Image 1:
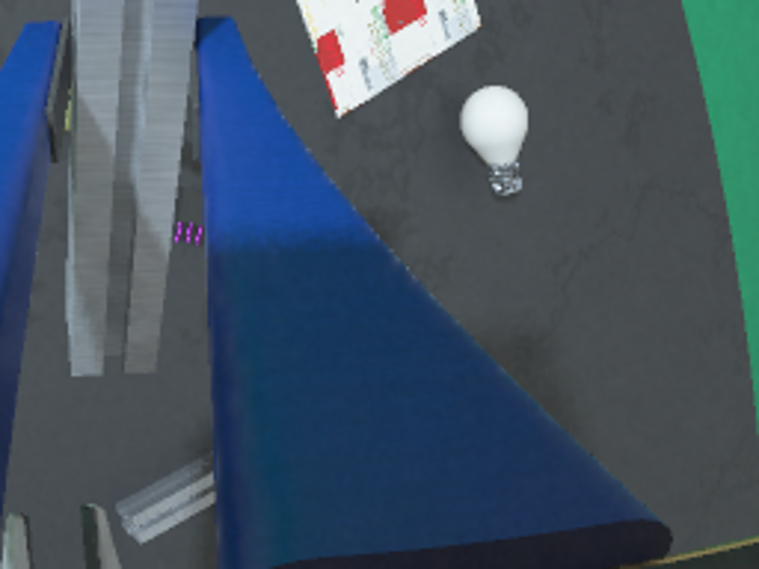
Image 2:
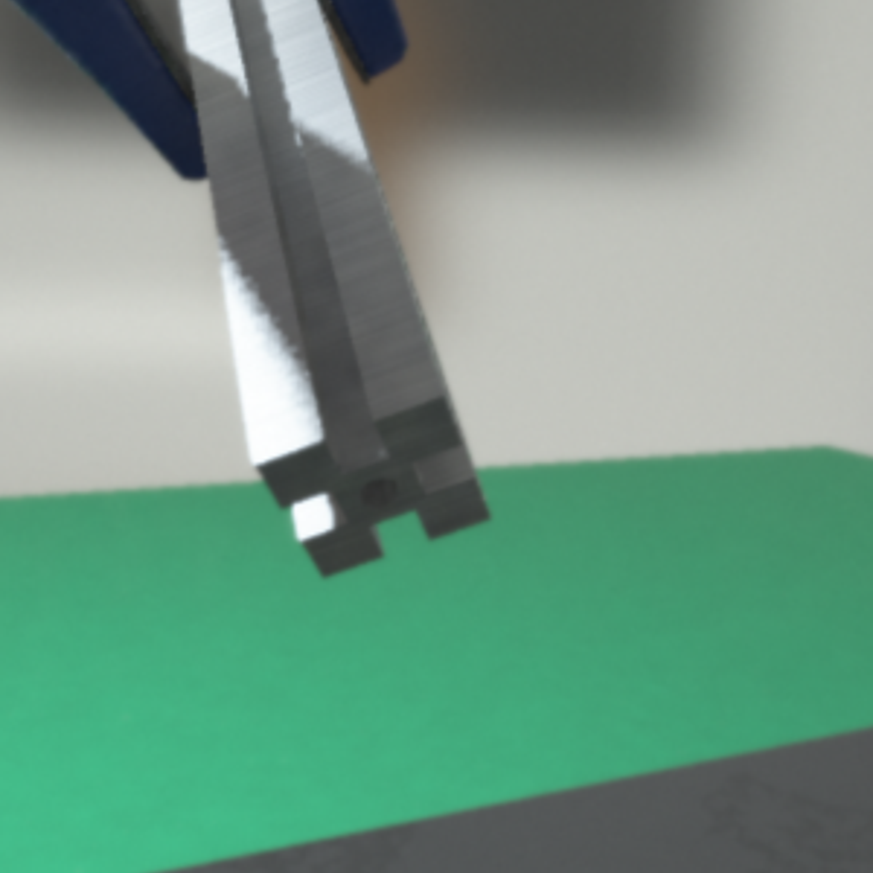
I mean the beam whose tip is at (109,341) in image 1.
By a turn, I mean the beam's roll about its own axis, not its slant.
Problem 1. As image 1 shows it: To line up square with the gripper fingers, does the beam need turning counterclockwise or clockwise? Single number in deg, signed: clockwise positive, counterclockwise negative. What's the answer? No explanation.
7
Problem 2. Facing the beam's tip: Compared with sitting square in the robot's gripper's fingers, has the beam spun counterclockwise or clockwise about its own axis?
clockwise
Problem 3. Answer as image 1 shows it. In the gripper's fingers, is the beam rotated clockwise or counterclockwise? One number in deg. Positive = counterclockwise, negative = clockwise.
7
